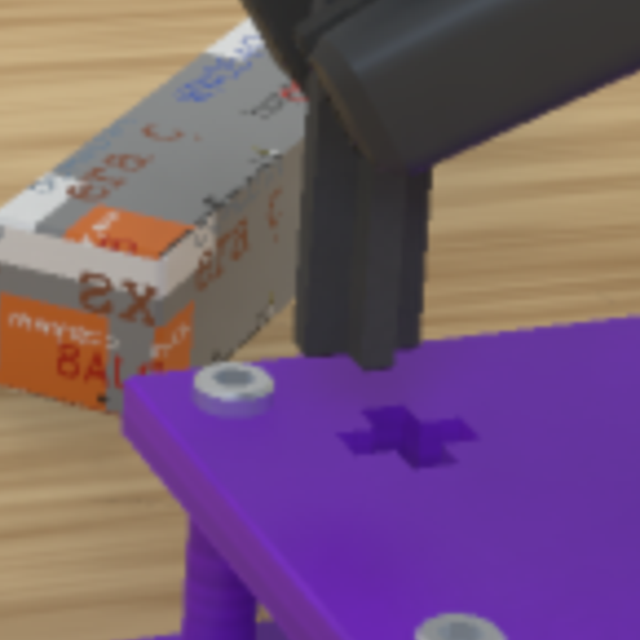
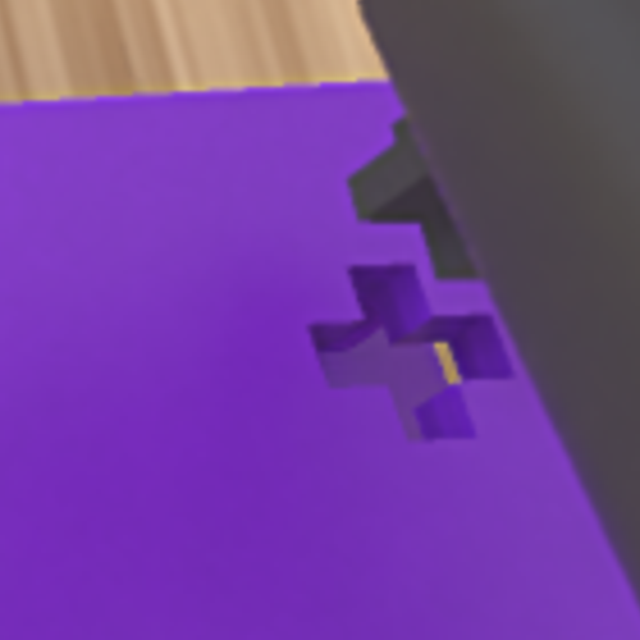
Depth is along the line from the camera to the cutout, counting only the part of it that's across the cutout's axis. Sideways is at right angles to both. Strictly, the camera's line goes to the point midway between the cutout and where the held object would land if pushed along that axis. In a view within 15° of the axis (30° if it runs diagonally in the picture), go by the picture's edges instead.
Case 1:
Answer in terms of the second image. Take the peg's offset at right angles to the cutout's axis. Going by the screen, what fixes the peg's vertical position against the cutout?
Bring it lower
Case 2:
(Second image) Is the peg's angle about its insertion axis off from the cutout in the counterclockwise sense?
No.
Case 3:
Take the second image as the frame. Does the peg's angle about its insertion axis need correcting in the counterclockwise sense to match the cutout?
Yes.
